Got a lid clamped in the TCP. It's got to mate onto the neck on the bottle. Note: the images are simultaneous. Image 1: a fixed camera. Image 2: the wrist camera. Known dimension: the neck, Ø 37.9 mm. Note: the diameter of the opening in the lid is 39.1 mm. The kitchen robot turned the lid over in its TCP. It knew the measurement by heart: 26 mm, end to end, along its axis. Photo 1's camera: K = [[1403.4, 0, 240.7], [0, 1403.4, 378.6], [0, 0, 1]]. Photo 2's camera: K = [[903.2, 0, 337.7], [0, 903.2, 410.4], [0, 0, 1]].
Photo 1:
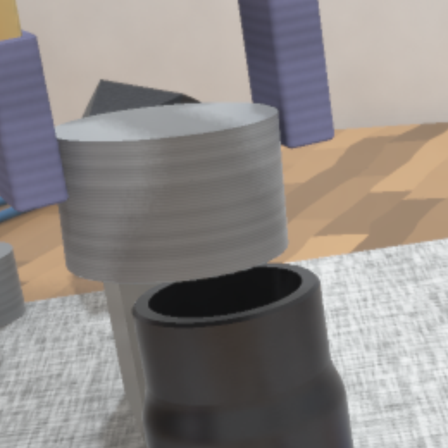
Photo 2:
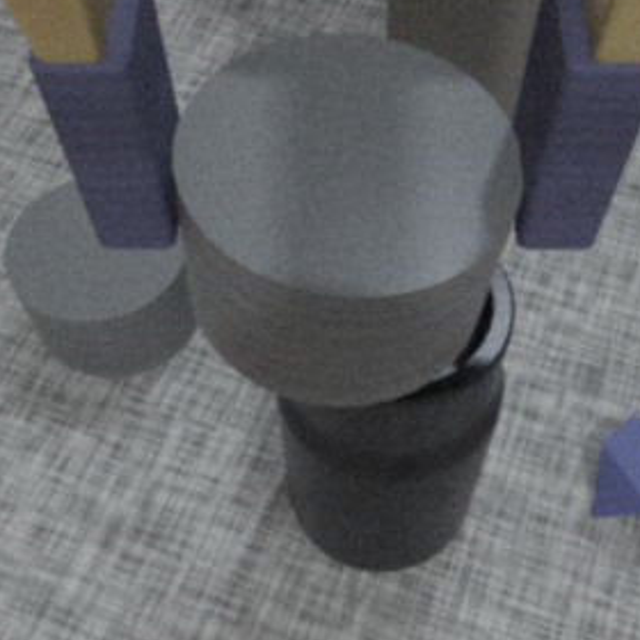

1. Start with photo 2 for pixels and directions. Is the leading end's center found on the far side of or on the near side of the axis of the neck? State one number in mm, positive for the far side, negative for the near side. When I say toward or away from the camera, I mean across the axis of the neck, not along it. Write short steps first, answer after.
Photo 2: leading end at [336, 279], neck at [396, 300]
Photo 1: leading end at [177, 254], neck at [225, 291]
Let g be the gap along the axis, d the offset away from photo 2's camera, and s the offset to the right in photo 2
s ≈ -9.3 mm
In photo 2 it looks 2.3 mm out along the axis: 0.57 g + 0.82 d + 0.05 s = 2.3
In photo 1 it looks 8.4 mm out along the axis: 0.96 g + 0.28 d + 0.08 s = 8.4
Solving: g = 10.7 mm, d = -4.1 mm
=> -4.1
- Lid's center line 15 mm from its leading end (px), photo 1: [169, 176]
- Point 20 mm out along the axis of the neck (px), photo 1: [208, 193]
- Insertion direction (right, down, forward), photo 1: [0.15, 0.92, 0.35]
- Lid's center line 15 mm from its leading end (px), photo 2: [343, 211]
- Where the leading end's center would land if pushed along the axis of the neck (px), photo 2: [336, 320]
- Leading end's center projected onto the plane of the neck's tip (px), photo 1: [186, 307]

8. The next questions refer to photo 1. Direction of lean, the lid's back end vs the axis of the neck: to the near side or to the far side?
Far side

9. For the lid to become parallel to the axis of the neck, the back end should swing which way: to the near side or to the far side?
Near side

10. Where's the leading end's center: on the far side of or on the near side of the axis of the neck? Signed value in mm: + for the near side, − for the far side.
6.4
